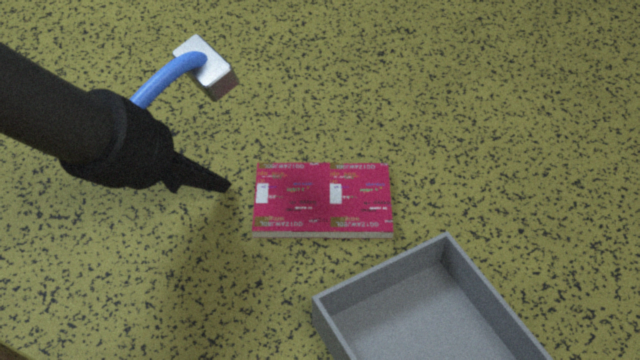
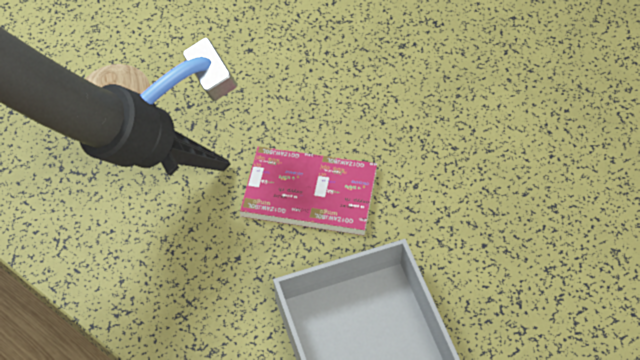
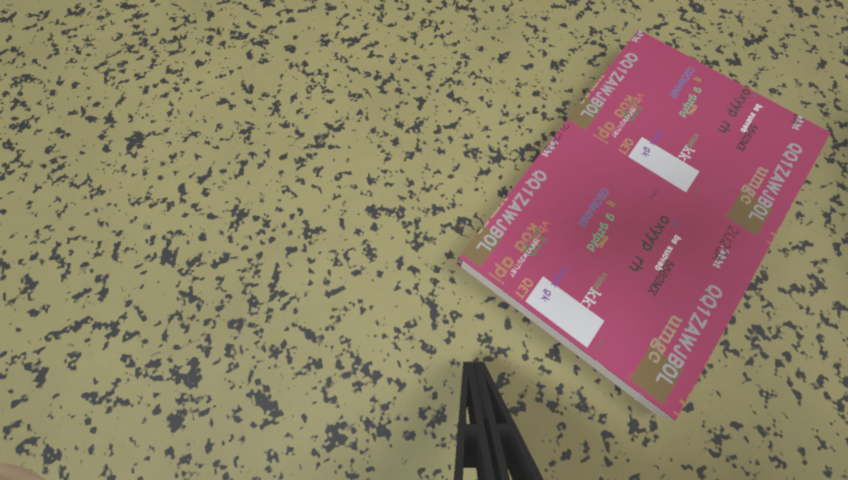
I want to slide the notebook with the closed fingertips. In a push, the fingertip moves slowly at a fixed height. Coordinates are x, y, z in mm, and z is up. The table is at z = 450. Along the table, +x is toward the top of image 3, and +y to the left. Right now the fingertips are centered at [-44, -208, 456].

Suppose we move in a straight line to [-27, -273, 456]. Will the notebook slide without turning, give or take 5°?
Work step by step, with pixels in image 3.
The push goes from [472, 376] to [657, 323].
In image 3, it goes mostly right.
The center of mass is at [645, 197].
The push's line passes below the center of mass.
Pushing right, below the center of mass, turns it counterclockwise.
Answer: No.

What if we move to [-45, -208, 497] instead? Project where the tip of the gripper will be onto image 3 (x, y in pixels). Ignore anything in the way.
[495, 393]

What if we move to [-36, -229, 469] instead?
[544, 350]
